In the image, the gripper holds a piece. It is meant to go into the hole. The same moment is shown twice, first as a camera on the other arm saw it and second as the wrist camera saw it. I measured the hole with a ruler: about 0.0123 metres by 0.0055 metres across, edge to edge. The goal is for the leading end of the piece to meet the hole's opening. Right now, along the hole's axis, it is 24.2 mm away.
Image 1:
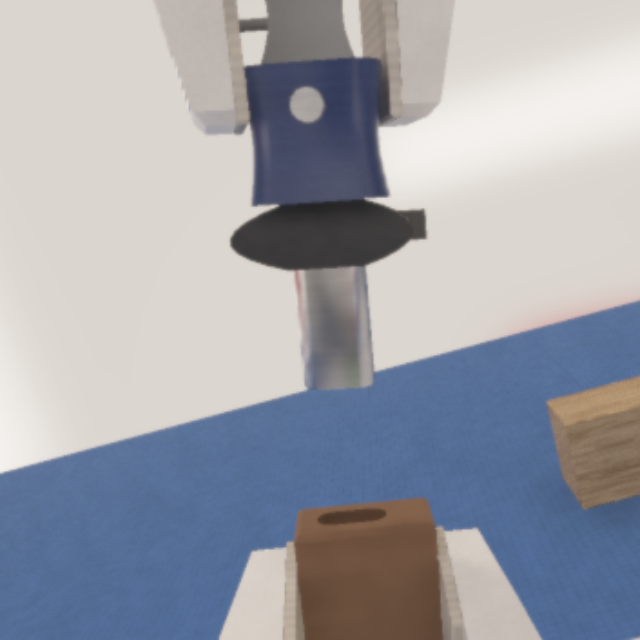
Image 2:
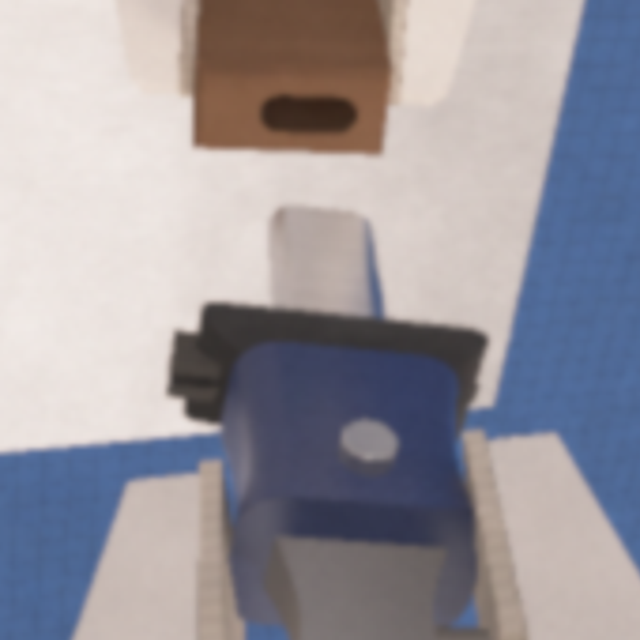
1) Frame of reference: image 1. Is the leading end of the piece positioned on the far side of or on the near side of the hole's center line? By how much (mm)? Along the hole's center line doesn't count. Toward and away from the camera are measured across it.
0.1 mm to the near side
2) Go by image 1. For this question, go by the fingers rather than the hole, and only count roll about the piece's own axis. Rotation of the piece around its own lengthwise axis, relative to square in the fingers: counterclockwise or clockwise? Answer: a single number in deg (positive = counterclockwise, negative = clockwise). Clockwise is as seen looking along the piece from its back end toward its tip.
-15
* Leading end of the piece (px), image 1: (340, 385)
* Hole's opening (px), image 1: (352, 516)
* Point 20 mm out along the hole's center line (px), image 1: (342, 408)
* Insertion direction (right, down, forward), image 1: [0.07, 0.96, 0.26]
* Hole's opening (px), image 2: (308, 114)
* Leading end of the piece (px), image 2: (320, 226)
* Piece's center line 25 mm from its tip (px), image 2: (335, 374)
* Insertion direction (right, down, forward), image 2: [-0.11, -0.51, 0.85]
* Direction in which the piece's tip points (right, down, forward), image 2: [-0.11, -0.52, 0.85]
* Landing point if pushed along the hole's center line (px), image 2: (308, 114)
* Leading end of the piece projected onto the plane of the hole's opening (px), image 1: (352, 516)
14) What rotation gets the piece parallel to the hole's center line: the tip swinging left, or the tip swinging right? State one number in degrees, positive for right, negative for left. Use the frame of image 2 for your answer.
0
